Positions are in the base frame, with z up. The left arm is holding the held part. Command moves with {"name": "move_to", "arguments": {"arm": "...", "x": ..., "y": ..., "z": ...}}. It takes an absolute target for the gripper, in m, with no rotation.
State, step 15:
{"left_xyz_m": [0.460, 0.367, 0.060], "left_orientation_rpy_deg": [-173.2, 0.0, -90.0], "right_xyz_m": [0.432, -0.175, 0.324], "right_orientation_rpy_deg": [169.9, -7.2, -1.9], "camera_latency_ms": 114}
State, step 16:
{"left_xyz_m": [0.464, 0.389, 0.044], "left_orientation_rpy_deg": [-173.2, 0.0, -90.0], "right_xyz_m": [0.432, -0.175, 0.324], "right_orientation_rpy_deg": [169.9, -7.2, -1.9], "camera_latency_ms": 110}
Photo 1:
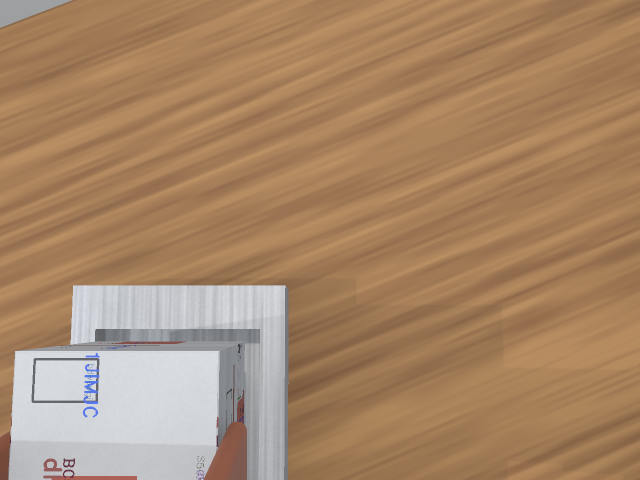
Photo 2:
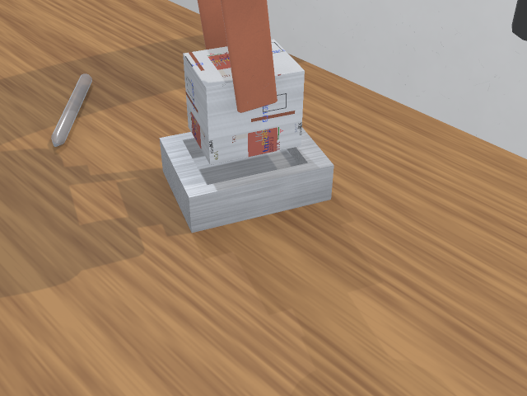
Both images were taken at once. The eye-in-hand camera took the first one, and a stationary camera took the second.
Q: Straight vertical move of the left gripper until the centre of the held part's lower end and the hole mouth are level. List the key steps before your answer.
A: Now at [0.464, 0.389, 0.044]
Move by [0.000, 0.000, -0.010]
x: 0.464 + 0.000 = 0.464
y: 0.389 + 0.000 = 0.389
z: 0.044 - 0.010 = 0.034
Answer: {"name": "move_to", "arguments": {"arm": "left", "x": 0.464, "y": 0.389, "z": 0.034}}

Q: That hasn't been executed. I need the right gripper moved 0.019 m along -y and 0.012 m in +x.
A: {"name": "move_to", "arguments": {"arm": "right", "x": 0.444, "y": -0.194, "z": 0.324}}
